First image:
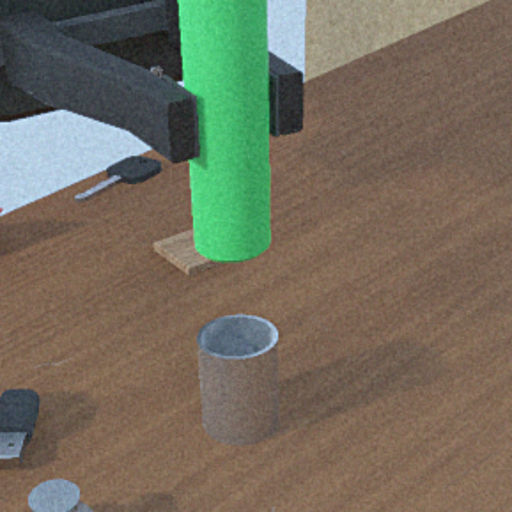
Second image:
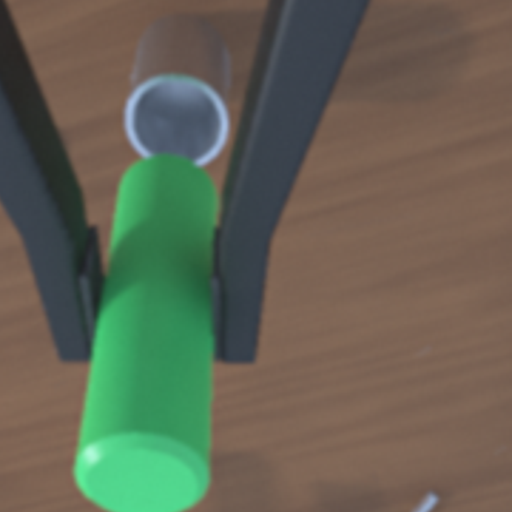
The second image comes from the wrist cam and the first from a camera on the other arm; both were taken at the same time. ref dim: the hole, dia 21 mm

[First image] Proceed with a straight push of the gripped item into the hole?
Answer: Yes. It's lined up and straight, so slide it straight in.
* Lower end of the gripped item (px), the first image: x=232, y=248
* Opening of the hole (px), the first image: x=237, y=336
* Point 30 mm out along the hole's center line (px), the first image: x=233, y=243
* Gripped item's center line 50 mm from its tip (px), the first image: x=225, y=62
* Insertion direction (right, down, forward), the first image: [0.11, 0.80, 0.59]
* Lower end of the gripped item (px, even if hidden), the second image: x=168, y=193
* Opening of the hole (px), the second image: x=176, y=124
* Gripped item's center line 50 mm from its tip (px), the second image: x=153, y=355
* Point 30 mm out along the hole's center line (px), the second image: x=169, y=197
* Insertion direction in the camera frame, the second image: [-0.01, -0.76, 0.65]
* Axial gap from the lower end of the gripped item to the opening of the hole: 28.7 mm
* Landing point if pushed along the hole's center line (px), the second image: x=175, y=123
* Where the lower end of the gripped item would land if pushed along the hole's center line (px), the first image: x=236, y=336
